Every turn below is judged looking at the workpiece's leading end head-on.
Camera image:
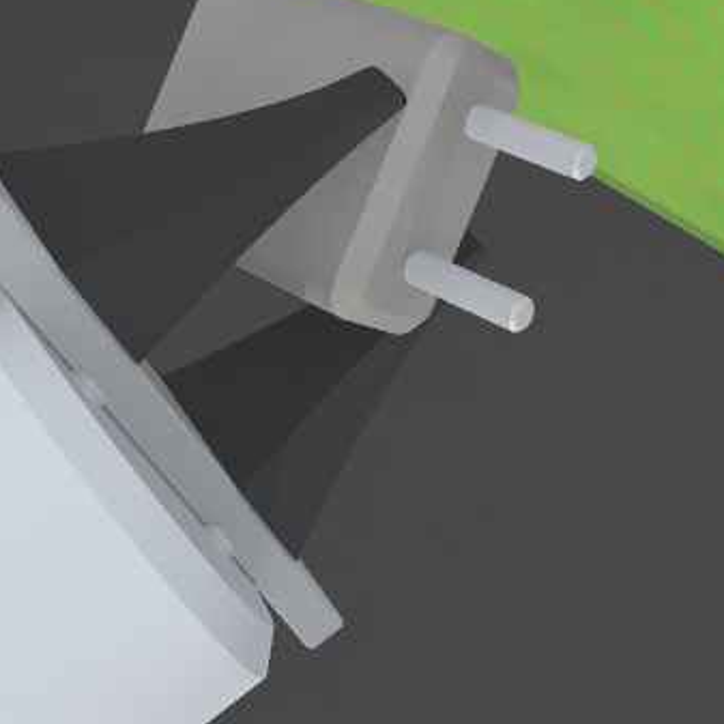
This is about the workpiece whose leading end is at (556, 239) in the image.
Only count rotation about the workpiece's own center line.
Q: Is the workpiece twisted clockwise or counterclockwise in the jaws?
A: Counterclockwise
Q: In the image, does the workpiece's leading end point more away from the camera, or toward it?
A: Toward
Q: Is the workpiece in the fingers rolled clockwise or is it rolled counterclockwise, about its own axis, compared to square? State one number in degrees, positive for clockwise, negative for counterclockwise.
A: -26.9
